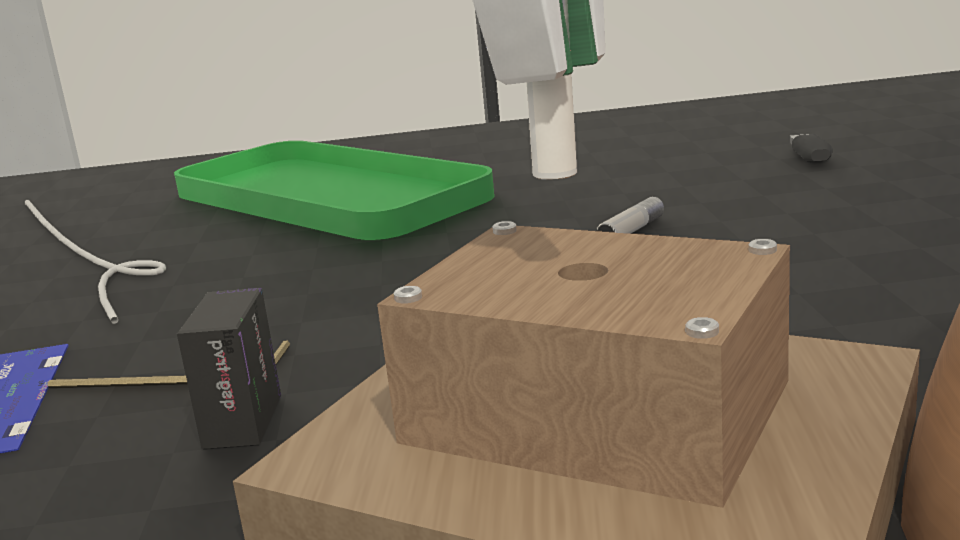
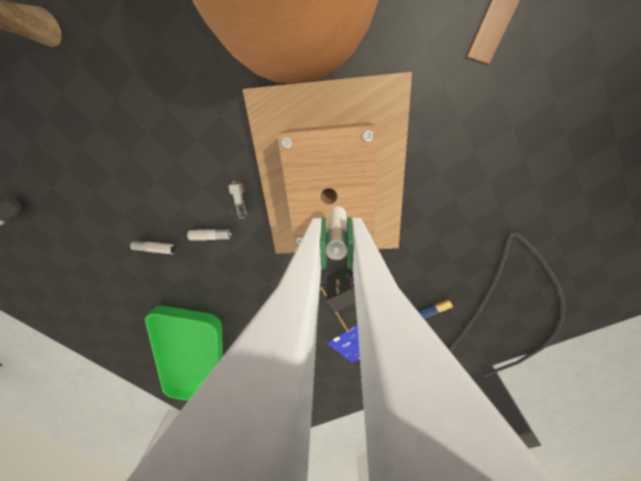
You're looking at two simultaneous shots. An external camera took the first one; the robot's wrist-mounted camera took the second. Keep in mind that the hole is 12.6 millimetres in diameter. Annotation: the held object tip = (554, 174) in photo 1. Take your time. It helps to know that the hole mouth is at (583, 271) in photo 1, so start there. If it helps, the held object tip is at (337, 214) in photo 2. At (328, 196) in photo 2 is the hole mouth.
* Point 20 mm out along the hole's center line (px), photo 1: (578, 194)
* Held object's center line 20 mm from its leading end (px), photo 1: (549, 90)
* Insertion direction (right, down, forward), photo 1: [0.09, 0.94, 0.34]
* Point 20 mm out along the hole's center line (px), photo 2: (328, 206)
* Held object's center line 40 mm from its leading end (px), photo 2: (336, 246)
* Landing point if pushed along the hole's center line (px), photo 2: (337, 199)
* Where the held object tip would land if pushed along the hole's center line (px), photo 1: (562, 278)
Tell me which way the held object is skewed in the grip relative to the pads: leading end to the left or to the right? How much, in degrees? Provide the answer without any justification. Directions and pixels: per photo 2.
Right, 1°
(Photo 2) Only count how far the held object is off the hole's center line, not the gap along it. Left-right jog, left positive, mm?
6.3 mm
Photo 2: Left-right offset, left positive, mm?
-6.3 mm
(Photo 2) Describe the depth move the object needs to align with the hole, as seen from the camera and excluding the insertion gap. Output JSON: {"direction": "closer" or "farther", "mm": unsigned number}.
{"direction": "closer", "mm": 2.4}
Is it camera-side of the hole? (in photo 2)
No.
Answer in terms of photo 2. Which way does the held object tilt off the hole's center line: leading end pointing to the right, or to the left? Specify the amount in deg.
Right, 1°
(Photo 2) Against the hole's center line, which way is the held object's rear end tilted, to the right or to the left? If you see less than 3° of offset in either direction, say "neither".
neither
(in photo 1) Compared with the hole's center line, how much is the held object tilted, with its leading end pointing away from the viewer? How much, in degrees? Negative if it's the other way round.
-1
